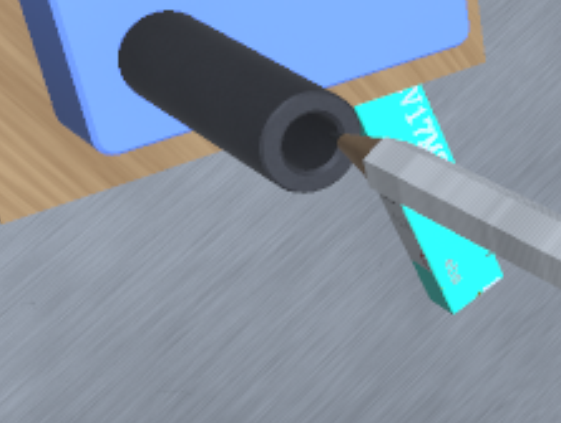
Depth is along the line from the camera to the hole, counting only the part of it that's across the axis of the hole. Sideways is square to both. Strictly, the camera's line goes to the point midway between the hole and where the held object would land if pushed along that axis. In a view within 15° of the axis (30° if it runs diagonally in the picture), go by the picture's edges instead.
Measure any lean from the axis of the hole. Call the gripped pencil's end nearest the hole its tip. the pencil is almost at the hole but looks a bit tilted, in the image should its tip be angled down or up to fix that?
its tip should be angled up.
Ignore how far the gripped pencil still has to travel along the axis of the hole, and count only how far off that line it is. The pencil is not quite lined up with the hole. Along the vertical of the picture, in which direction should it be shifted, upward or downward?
Downward
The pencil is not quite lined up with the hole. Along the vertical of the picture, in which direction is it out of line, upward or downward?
Upward
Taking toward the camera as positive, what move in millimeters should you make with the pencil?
-3.3 mm
